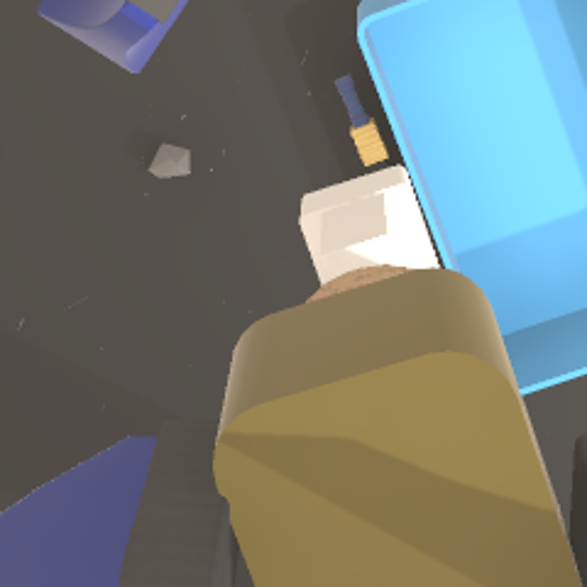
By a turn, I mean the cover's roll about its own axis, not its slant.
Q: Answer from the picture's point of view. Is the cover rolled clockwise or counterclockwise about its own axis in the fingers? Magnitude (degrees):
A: counterclockwise, 20°
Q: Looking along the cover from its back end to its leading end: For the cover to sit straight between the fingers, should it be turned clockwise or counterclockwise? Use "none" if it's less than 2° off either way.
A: clockwise
